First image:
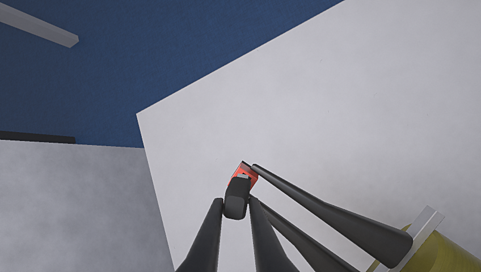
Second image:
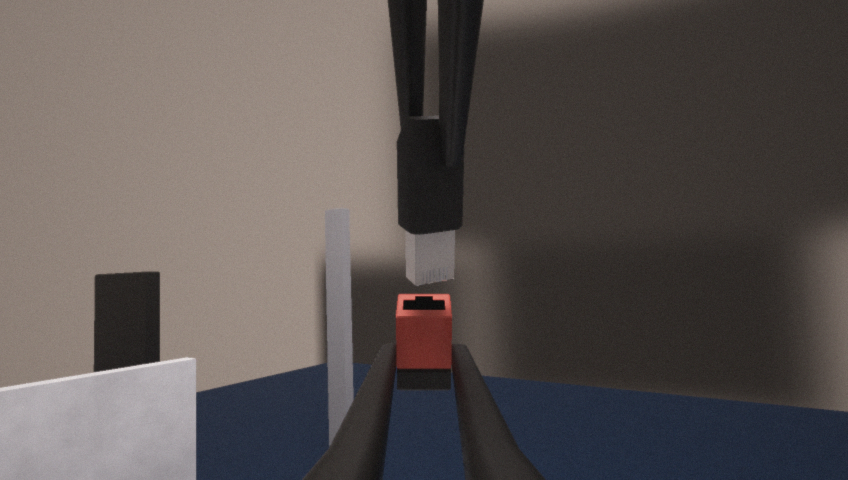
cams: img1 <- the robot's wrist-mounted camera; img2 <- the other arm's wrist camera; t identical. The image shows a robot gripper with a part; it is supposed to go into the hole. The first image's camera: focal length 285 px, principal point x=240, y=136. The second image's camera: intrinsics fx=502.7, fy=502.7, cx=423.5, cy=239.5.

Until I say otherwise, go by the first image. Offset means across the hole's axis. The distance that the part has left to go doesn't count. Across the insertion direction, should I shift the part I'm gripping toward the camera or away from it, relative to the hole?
I should shift it away from the camera.
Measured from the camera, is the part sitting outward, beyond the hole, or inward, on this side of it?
Inward
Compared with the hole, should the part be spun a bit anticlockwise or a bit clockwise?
clockwise
